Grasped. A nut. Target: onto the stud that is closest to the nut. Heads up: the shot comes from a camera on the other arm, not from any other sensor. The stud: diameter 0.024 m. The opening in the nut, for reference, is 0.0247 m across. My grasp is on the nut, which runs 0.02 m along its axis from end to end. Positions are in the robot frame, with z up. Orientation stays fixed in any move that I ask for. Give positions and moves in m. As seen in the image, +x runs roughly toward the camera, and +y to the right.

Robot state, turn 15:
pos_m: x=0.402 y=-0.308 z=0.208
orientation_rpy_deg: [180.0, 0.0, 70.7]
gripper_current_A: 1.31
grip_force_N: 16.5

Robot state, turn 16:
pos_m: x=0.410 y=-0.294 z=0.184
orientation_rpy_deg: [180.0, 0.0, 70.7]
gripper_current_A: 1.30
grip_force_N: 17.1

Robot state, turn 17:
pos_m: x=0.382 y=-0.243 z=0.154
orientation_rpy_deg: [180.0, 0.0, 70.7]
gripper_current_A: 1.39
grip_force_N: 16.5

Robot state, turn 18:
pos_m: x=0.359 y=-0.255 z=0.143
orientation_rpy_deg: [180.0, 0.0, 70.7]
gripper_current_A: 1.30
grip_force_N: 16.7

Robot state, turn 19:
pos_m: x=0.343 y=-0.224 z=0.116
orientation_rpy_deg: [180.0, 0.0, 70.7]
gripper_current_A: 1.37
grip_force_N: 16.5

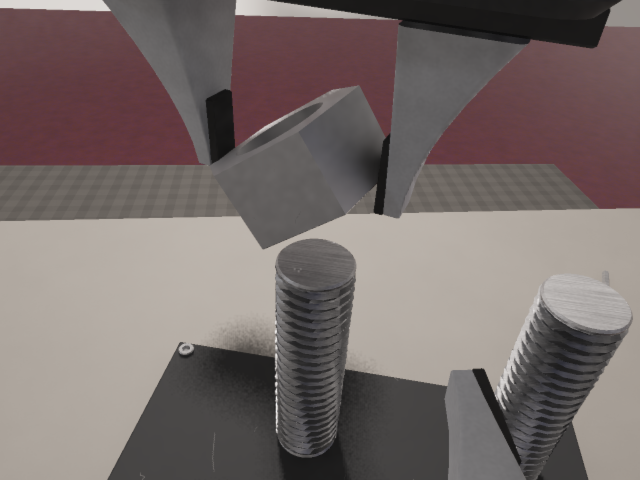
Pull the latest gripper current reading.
1.37 A
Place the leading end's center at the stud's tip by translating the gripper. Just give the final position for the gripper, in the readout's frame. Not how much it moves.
x=0.343 y=-0.224 z=0.095
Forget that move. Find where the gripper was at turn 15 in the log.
x=0.402 y=-0.308 z=0.208
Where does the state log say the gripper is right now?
x=0.343 y=-0.224 z=0.116
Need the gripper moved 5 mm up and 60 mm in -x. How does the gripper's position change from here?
x=-0.060 y=0.000 z=0.005
